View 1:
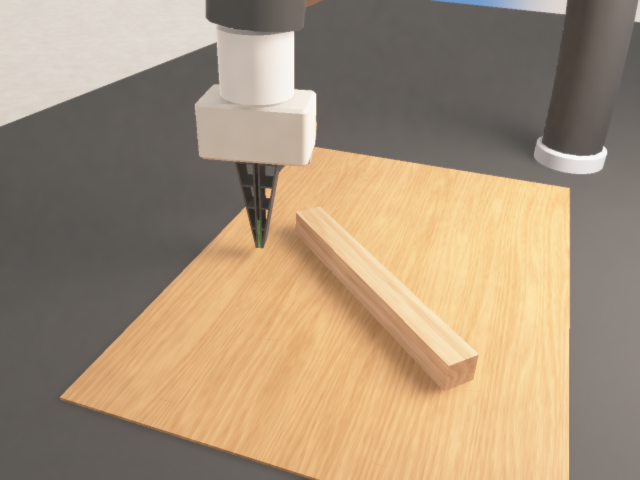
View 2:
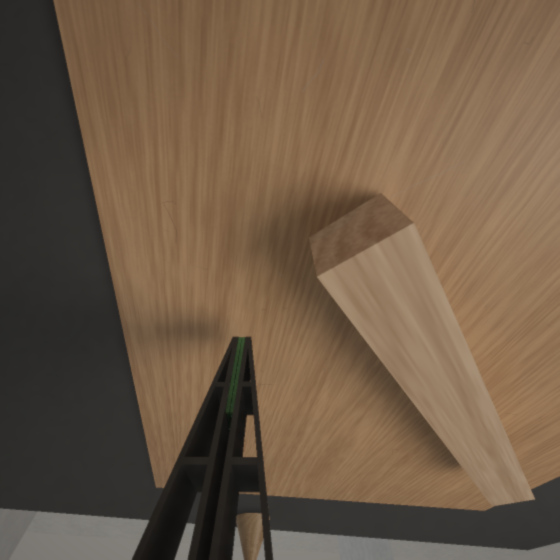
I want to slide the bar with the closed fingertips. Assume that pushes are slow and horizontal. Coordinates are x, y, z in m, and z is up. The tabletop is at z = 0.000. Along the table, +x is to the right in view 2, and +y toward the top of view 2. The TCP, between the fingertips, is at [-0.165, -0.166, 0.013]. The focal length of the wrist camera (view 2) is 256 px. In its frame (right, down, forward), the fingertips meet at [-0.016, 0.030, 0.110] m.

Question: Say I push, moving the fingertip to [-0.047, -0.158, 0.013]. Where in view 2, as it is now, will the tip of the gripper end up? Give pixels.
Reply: [530, 337]

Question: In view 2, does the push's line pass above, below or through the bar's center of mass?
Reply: Above it

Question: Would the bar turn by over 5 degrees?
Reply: Yes.

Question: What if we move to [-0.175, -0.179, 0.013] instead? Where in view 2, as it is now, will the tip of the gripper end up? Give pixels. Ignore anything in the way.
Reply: [225, 369]

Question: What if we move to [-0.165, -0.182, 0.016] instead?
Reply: [247, 379]

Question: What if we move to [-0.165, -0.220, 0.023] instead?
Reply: [249, 435]

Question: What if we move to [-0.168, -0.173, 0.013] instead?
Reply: [238, 361]
